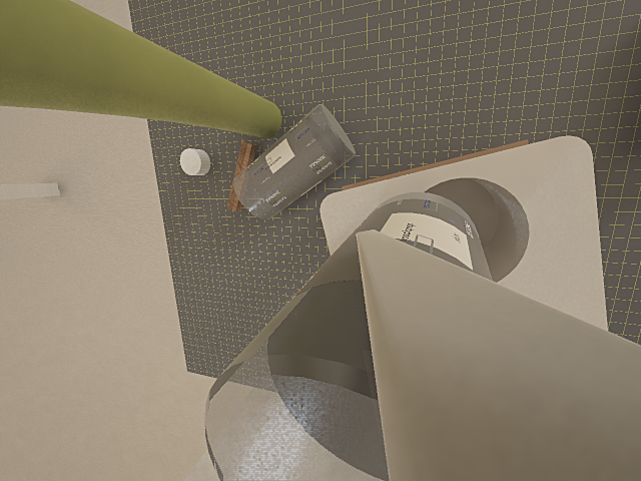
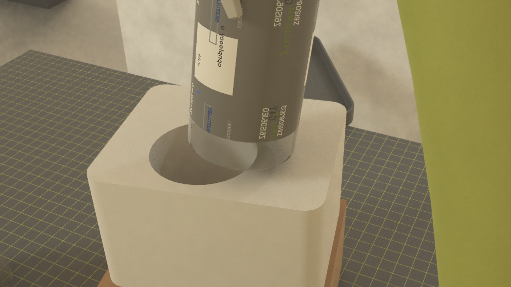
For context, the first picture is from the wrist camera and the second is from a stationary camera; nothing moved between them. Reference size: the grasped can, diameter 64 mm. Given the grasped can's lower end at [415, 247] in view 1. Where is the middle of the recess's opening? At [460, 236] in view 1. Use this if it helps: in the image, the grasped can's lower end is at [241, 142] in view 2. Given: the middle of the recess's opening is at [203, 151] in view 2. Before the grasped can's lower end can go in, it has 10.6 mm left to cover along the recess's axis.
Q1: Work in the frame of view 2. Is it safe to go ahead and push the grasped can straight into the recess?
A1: No. Tilt the grasped can's back end 8.0 deg left and 3.1 deg towards the camera, pivoting on its leading end. Shift the grasped can 23.3 mm left and 8.9 mm away from the camera. Then push it straight in.
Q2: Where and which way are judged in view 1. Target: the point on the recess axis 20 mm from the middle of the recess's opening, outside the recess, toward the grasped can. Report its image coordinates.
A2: [466, 245]
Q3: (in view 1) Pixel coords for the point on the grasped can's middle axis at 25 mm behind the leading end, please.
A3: [410, 264]
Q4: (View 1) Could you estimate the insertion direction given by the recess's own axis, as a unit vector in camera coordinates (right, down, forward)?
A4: [0.31, -0.23, 0.92]
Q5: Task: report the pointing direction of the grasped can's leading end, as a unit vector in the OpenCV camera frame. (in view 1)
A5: [0.39, -0.34, 0.86]
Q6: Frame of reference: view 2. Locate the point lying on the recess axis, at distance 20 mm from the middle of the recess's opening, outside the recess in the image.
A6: [201, 123]
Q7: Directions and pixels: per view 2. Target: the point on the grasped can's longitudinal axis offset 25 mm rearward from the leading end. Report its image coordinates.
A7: [245, 105]
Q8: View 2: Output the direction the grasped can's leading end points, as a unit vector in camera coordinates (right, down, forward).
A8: [-0.11, 0.85, 0.52]
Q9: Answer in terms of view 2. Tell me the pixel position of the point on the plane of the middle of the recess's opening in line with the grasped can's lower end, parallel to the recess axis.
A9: [242, 156]
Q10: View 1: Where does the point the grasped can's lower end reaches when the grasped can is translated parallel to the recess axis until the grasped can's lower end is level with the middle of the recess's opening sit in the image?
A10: [415, 242]
